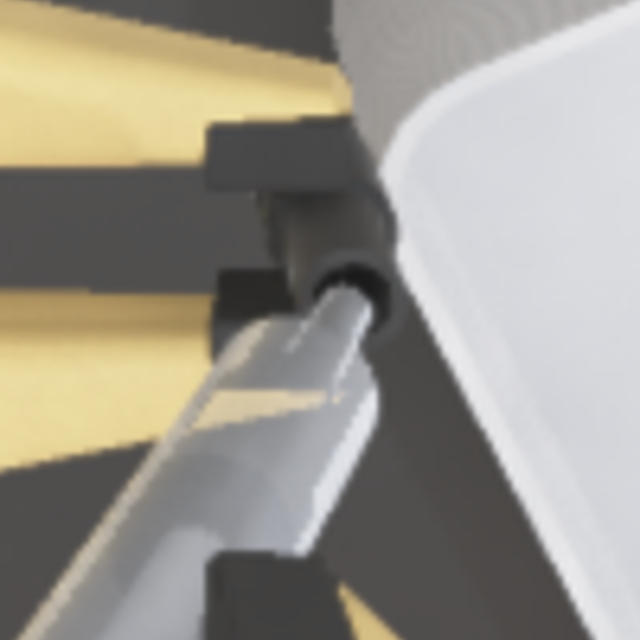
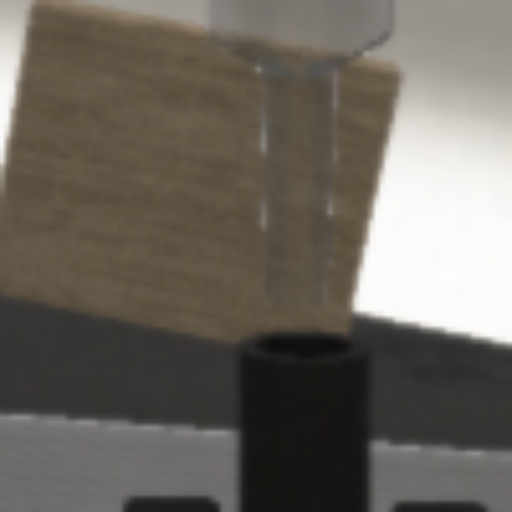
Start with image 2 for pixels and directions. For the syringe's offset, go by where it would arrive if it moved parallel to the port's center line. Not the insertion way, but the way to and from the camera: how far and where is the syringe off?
1 mm too close to the camera
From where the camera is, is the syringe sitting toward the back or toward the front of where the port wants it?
front
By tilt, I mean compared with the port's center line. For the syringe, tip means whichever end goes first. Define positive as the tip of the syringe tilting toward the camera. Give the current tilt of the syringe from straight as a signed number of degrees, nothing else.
-16
